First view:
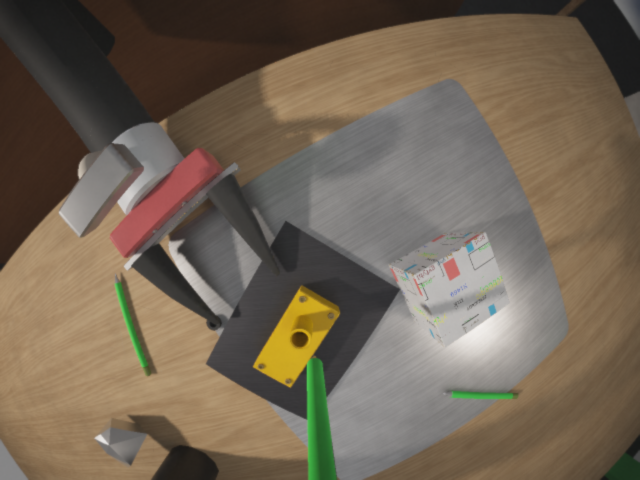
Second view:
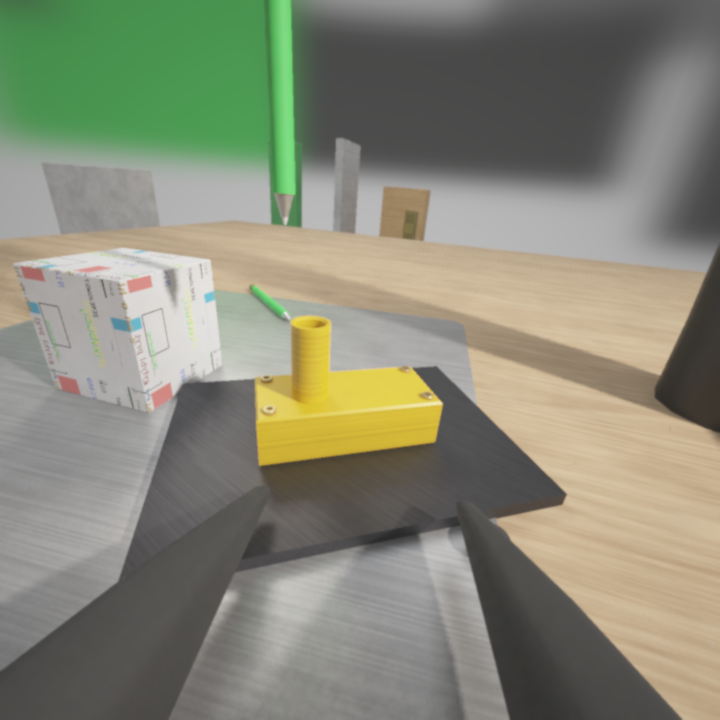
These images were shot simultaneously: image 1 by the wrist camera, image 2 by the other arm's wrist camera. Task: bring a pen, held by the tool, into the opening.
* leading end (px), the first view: [314, 356]
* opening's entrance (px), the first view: [299, 339]
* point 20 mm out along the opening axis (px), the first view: [297, 351]
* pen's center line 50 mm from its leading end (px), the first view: [317, 406]
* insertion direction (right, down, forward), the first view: [-0.03, 0.00, 1.00]
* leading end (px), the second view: [284, 225]
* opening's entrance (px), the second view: [310, 322]
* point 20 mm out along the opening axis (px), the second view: [311, 274]
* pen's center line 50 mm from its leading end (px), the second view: [279, 60]
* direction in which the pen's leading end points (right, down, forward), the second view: [-0.05, 0.92, 0.40]
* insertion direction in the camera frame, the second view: [-0.07, 0.90, 0.43]
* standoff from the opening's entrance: 37 mm
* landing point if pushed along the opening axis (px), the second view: [286, 317]
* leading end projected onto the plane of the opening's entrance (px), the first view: [315, 334]
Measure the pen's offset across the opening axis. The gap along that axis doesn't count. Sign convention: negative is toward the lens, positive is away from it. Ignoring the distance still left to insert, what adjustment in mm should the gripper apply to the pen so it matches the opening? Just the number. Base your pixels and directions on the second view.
-6
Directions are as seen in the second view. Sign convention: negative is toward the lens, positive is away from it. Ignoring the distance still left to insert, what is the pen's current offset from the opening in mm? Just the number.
6
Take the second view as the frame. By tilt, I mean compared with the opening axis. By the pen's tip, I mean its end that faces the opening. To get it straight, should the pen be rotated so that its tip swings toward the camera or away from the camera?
Away from the camera
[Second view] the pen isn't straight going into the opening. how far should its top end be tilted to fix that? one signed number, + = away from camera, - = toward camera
-2°
